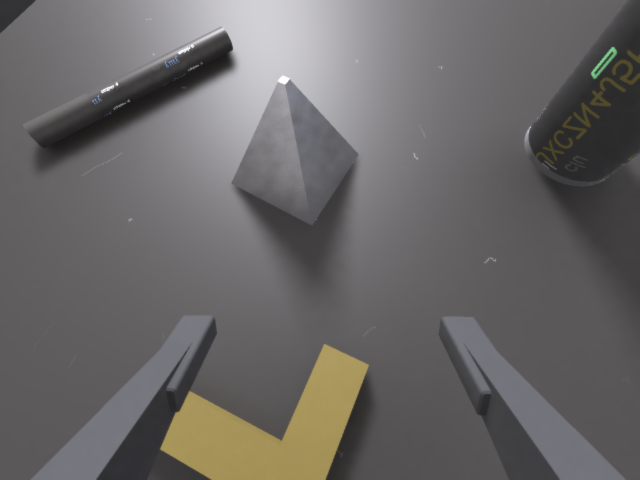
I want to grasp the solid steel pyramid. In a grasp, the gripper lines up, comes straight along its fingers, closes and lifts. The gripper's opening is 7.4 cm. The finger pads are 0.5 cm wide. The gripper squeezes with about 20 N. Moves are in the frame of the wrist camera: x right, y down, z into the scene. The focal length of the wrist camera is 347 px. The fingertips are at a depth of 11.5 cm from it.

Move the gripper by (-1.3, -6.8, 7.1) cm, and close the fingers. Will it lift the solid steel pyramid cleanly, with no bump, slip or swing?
No

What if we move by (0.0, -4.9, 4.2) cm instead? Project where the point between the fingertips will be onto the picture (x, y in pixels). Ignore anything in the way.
(325, 195)

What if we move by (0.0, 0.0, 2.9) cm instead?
(325, 308)
